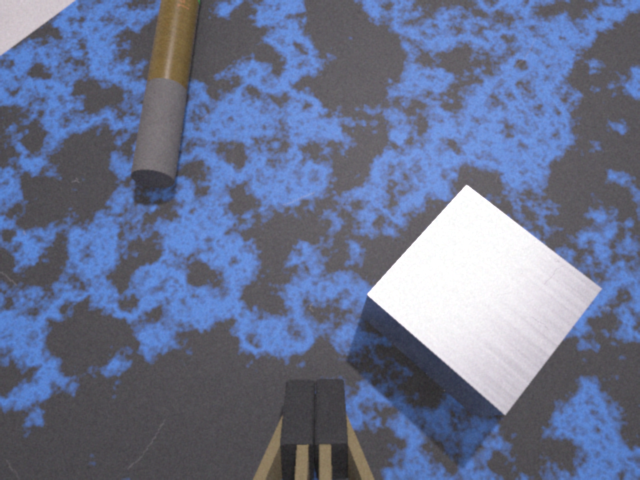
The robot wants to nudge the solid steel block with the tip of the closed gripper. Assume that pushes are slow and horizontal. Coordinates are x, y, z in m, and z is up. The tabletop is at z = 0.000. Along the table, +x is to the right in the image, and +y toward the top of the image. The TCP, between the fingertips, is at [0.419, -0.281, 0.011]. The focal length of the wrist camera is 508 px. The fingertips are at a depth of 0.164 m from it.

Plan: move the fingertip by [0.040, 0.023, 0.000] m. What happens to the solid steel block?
It slides along with almost no turn.
